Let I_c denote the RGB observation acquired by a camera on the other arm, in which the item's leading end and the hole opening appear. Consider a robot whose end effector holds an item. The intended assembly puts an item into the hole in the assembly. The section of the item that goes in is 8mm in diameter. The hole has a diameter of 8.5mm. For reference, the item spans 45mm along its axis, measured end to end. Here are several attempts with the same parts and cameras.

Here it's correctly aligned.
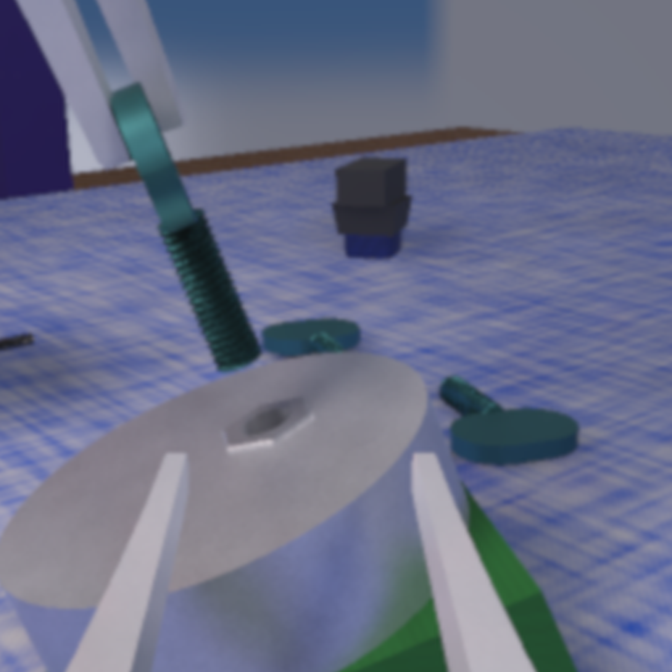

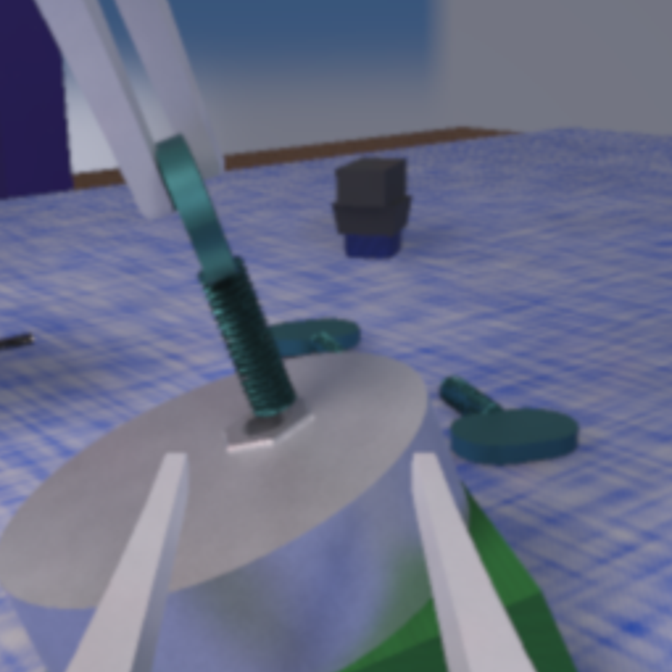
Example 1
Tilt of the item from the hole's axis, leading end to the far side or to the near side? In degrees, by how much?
0.0 deg
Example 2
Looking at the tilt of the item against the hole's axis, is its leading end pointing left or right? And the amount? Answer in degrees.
0.7 deg left
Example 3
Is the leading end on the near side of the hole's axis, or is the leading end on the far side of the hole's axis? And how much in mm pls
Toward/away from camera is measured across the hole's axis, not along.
0.7 mm to the far side
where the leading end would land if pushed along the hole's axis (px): (279, 414)
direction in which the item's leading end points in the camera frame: [0.34, 0.88, 0.32]
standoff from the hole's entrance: 1.6 mm

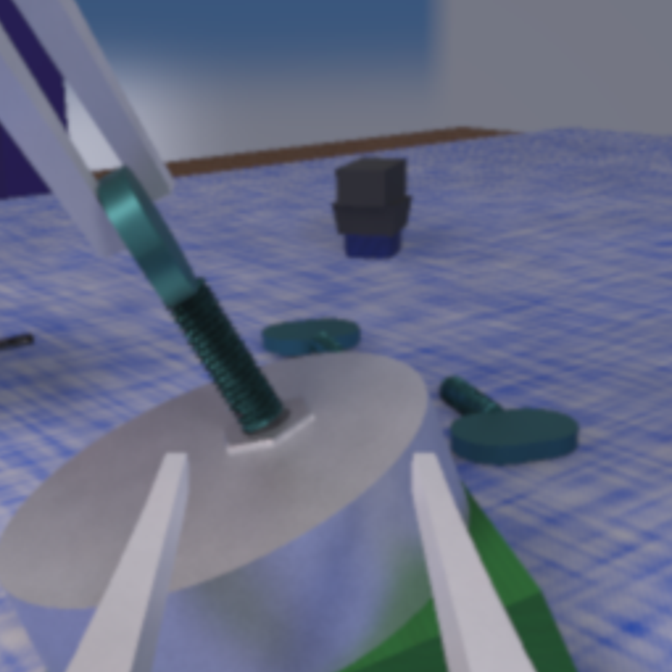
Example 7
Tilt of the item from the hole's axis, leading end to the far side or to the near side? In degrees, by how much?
2.5 deg to the near side
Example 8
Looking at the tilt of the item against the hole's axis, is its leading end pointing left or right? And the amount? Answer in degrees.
8.7 deg right
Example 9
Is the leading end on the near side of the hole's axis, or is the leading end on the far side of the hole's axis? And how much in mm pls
0.1 mm to the far side
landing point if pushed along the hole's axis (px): (265, 421)
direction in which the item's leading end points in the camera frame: [0.50, 0.82, 0.28]
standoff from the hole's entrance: 0.7 mm

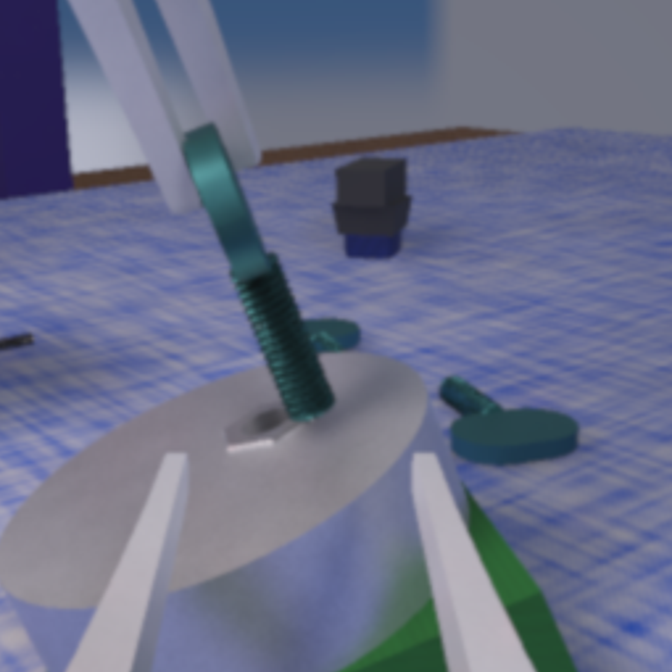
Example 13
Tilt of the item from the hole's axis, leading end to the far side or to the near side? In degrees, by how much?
0.1 deg to the near side
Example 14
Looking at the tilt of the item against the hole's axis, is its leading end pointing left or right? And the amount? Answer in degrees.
0.2 deg right
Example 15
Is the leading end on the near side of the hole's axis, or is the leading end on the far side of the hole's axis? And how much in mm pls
9.4 mm to the near side
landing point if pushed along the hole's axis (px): (318, 424)
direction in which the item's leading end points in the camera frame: [0.36, 0.88, 0.32]
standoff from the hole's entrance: 2.6 mm

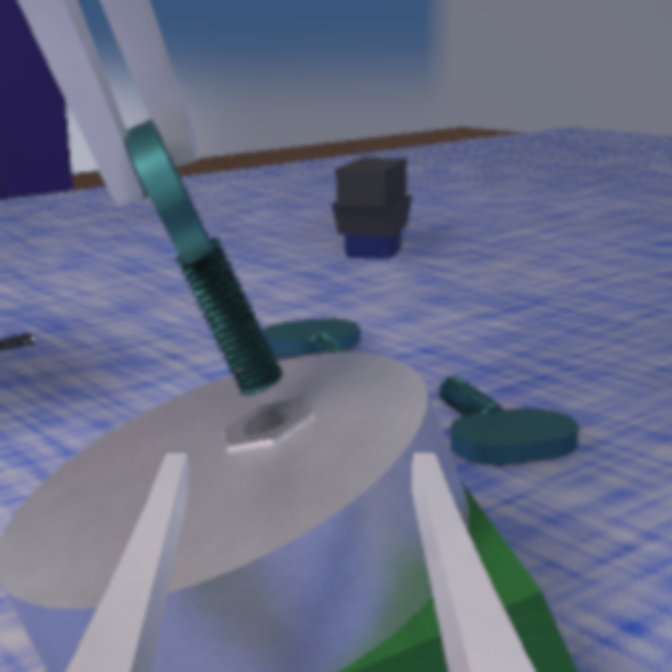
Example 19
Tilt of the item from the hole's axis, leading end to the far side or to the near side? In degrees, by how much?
0.9 deg to the near side
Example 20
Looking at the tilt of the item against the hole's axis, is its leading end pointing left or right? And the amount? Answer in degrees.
2.9 deg right
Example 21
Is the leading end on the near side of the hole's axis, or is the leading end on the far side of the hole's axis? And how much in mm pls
3.1 mm to the far side
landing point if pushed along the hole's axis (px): (273, 410)
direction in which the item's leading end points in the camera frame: [0.40, 0.86, 0.31]
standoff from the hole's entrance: 5.0 mm

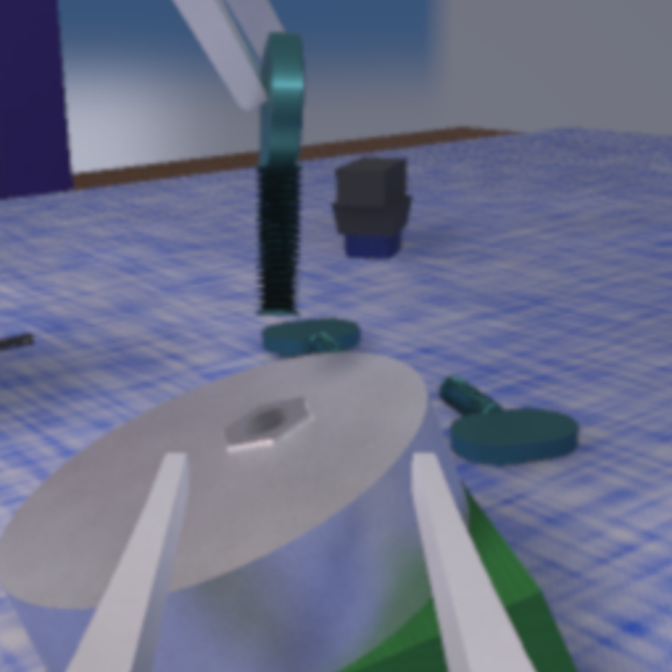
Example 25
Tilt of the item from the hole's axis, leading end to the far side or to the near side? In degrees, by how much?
17.4 deg to the near side
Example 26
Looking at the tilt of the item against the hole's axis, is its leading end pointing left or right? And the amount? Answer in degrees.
23.1 deg left
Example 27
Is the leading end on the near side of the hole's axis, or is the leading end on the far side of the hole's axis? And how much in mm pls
9.4 mm to the far side
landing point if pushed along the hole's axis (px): (305, 382)
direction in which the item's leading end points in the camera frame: [-0.01, 1.00, 0.00]
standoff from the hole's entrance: 12.7 mm

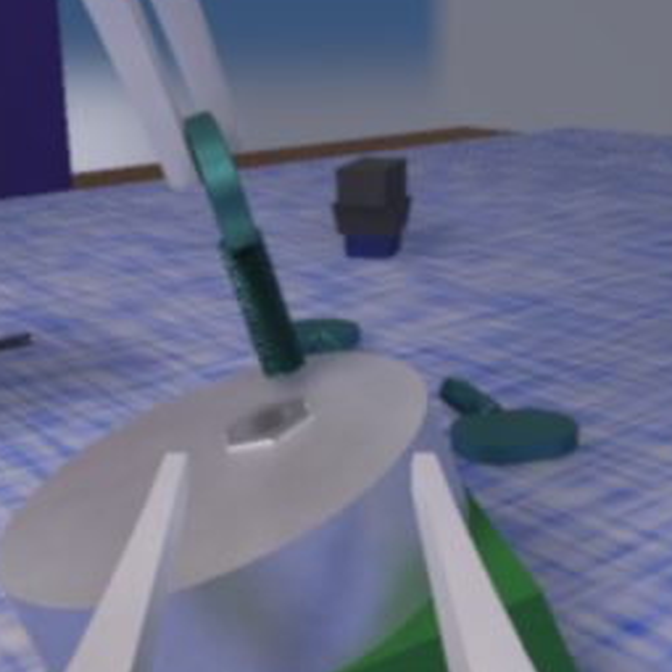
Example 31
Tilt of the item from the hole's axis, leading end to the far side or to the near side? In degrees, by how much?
0.8 deg to the far side
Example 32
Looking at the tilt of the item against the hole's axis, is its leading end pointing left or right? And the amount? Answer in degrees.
2.8 deg left
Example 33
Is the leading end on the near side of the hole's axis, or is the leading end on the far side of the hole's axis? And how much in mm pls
13.8 mm to the far side
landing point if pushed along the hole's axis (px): (289, 379)
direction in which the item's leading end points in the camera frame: [0.31, 0.89, 0.33]
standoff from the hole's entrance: 2.0 mm

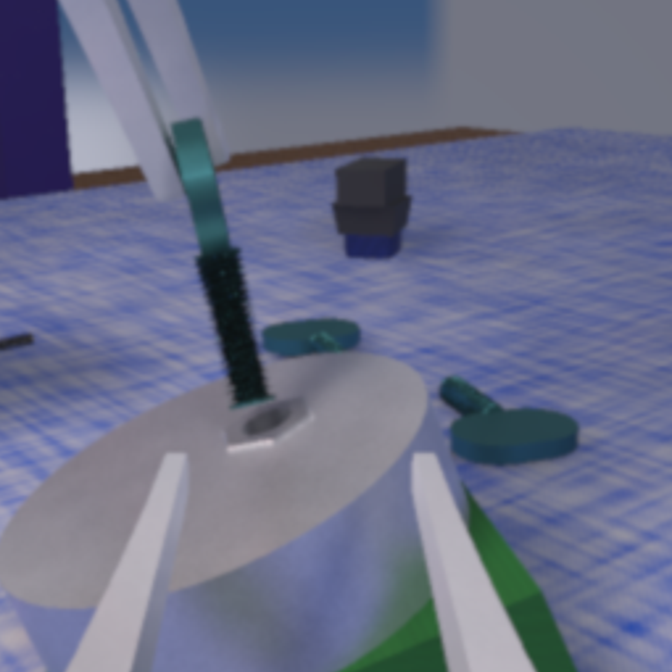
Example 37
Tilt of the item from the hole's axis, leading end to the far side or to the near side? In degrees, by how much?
18.8 deg to the near side
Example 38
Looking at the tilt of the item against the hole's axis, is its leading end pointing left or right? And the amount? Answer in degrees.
9.5 deg left
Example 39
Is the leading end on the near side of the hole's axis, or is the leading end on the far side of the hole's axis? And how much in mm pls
1.5 mm to the near side
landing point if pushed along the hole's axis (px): (262, 427)
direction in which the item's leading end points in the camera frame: [0.23, 0.97, -0.01]
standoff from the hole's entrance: 4.1 mm
